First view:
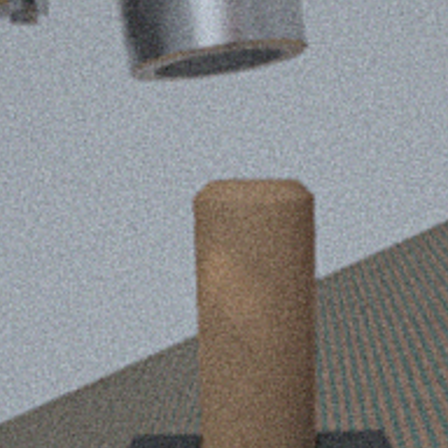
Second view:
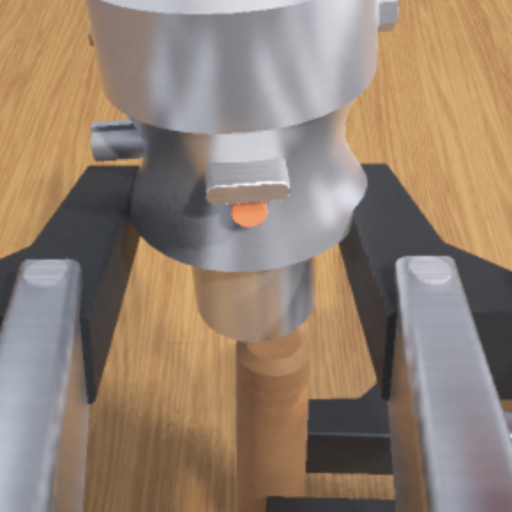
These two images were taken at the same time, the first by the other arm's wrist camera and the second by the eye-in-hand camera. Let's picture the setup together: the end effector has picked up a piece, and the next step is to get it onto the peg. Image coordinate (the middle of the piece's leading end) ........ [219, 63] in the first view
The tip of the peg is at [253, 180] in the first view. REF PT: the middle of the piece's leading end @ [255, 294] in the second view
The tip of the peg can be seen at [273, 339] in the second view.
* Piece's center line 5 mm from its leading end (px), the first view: [211, 18]
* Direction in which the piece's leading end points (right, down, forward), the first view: [0.16, 0.98, 0.15]
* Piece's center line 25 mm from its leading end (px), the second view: [246, 175]
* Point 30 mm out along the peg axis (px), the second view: [275, 195]
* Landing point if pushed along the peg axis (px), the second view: [255, 354]
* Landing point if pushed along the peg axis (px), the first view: [222, 179]
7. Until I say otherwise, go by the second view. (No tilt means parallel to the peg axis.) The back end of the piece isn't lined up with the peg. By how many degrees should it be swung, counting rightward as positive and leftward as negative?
+3°
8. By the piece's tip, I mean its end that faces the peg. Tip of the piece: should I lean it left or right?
Left.
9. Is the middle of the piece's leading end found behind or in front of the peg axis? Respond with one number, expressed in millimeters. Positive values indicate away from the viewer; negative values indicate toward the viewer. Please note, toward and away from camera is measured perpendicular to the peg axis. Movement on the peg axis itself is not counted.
-3.9
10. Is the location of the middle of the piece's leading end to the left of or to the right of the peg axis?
Left
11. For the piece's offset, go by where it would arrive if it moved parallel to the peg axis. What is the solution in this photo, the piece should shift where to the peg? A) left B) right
B
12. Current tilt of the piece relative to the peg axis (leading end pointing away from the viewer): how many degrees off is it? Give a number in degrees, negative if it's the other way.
8
